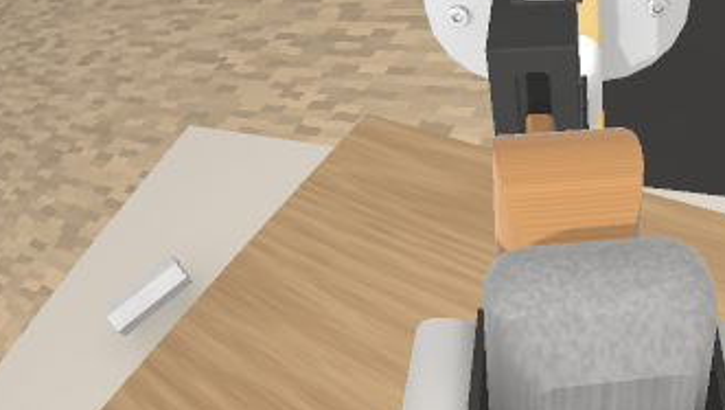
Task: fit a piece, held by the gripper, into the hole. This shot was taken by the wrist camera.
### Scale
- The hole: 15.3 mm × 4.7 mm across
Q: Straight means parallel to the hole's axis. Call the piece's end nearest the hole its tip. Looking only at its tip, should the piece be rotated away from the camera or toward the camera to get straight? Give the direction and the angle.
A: Toward the camera, 5.3°

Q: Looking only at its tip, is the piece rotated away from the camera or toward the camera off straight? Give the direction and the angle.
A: Away from the camera, 5.3°

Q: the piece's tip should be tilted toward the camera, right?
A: yes

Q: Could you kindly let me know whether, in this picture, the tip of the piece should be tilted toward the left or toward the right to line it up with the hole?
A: The tip should be tilted toward the right.

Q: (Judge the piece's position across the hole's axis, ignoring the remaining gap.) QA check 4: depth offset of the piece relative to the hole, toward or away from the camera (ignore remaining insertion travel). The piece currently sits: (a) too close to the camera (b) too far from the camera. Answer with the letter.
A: a

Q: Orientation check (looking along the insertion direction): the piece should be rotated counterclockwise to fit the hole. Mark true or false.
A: True

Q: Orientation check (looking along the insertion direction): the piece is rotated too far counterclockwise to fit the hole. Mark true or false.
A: False
